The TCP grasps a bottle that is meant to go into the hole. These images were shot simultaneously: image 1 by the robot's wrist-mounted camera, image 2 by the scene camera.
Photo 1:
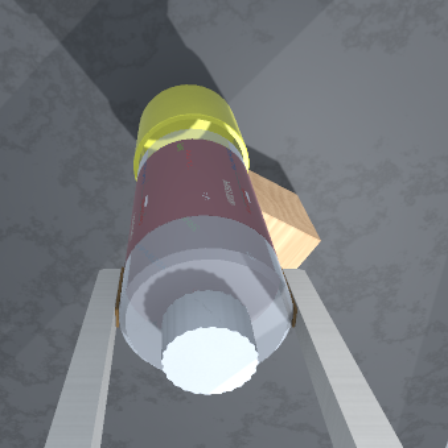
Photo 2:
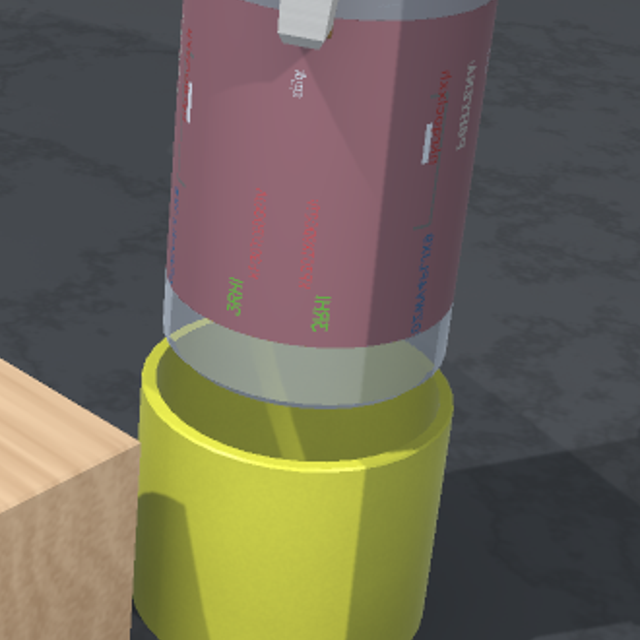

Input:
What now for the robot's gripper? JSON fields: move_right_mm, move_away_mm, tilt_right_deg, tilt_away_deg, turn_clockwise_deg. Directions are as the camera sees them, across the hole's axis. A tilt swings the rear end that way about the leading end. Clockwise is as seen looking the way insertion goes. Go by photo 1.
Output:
{"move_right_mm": 0.3, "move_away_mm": 0.2, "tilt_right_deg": 0, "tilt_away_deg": 0, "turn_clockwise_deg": 0}
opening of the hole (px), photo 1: (191, 167)
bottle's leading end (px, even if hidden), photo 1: (191, 176)
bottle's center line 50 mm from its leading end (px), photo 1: (198, 246)
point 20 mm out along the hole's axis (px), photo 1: (193, 189)
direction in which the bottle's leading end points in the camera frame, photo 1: [0.00, -0.40, 0.92]
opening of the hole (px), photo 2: (297, 382)
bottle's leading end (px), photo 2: (302, 340)
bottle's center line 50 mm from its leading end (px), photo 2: (331, 69)
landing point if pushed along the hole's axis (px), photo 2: (298, 381)
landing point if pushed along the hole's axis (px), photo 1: (190, 167)
